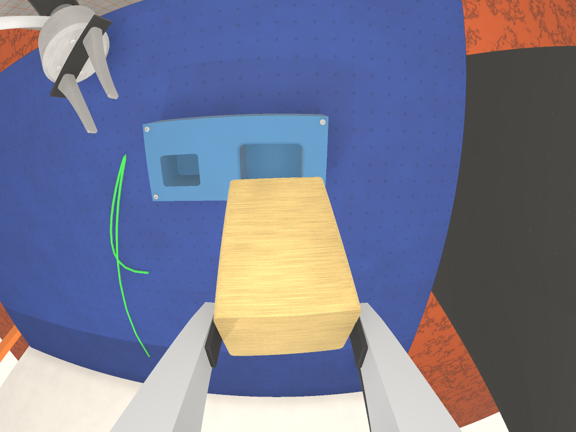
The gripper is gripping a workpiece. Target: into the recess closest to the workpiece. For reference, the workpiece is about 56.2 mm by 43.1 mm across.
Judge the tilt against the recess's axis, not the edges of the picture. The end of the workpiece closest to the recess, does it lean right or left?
It leans left.
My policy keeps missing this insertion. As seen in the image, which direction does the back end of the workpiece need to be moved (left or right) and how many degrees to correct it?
Left, 4 degrees
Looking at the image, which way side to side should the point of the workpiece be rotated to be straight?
Right
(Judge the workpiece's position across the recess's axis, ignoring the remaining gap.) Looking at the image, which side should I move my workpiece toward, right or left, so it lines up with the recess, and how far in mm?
Left, 10 mm
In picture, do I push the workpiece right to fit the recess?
No
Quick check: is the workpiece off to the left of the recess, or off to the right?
It's off to the right.
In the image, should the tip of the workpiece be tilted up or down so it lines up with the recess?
down
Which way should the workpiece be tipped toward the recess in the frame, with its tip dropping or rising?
dropping
